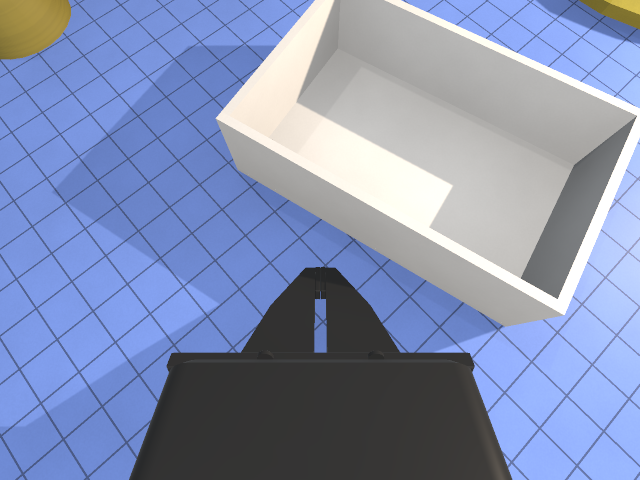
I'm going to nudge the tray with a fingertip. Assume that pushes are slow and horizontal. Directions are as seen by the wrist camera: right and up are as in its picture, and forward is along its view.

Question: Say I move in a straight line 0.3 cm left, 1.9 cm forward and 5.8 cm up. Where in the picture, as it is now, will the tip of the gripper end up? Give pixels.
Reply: (314, 149)

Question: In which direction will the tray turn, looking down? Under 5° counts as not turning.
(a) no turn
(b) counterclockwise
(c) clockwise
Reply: c
